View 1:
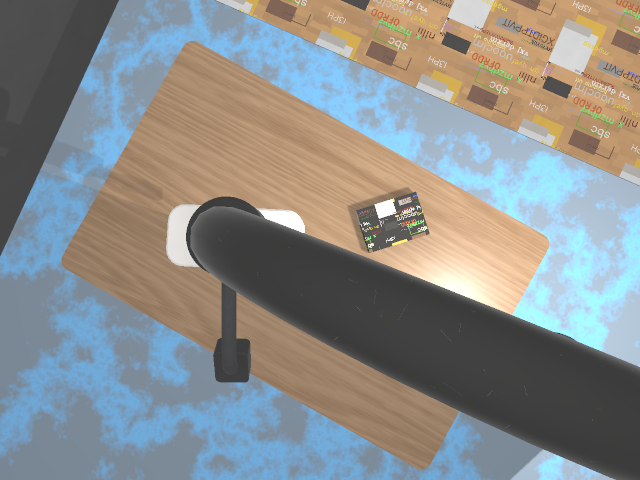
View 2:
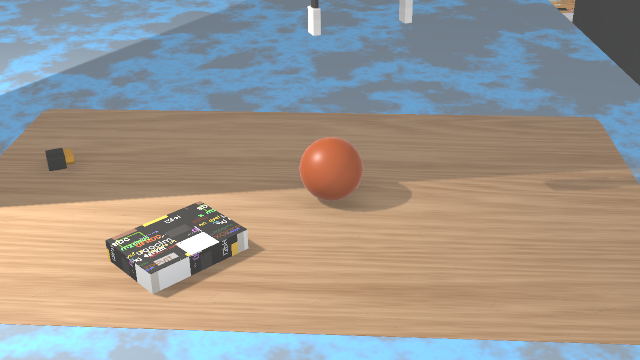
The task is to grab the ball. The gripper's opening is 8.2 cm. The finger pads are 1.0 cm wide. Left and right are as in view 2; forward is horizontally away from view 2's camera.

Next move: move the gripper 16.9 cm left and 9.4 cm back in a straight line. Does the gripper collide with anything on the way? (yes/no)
no
